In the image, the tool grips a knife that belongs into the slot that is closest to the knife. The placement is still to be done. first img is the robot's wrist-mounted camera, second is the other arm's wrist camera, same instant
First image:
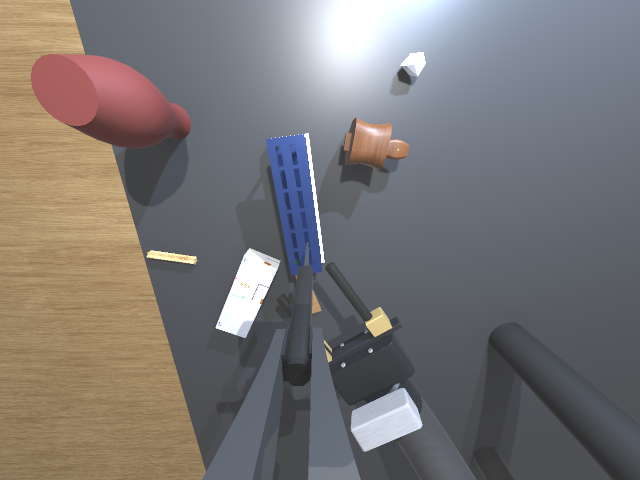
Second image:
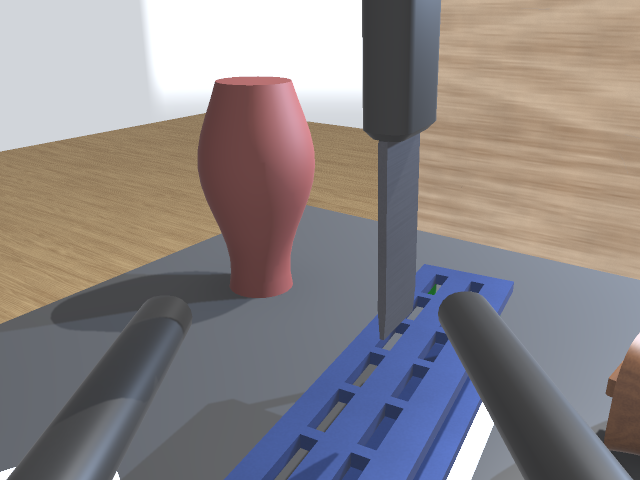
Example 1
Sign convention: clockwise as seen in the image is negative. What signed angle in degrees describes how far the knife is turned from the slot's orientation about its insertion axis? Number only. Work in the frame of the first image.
-5
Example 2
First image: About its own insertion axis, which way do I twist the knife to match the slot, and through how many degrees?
Counterclockwise, through 5 degrees.
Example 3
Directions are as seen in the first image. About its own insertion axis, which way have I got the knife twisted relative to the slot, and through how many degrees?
Clockwise, through 5 degrees.
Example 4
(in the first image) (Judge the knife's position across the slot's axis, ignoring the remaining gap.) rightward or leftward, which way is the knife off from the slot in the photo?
rightward
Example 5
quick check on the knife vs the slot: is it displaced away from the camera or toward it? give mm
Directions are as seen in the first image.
toward the camera, 1.3 mm
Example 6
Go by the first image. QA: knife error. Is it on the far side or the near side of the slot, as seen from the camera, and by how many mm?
Near side, 1.3 mm
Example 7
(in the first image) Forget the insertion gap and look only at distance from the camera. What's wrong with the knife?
Too close to the camera.
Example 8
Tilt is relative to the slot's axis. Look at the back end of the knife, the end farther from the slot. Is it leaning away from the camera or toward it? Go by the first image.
Away
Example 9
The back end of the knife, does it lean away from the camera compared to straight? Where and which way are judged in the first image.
Yes
